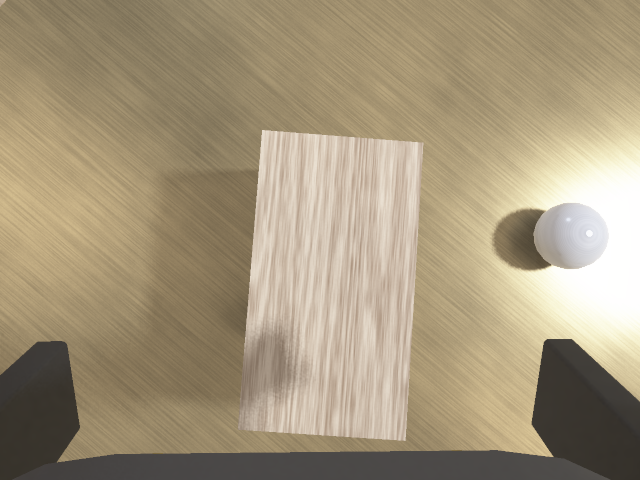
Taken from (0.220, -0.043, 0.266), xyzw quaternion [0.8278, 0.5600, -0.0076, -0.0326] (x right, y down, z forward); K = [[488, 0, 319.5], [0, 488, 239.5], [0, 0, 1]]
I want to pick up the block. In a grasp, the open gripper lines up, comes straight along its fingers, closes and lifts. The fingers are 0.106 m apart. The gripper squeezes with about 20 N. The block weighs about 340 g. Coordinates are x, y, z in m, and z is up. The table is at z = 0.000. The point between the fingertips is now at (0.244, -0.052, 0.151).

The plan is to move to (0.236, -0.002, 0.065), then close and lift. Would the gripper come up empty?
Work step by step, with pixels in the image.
Open fingertips: (284, 269) and (539, 268)
Their height above the table: 0.065 m
Way in: a finger hits the block at (279, 307).
Answer: Yes
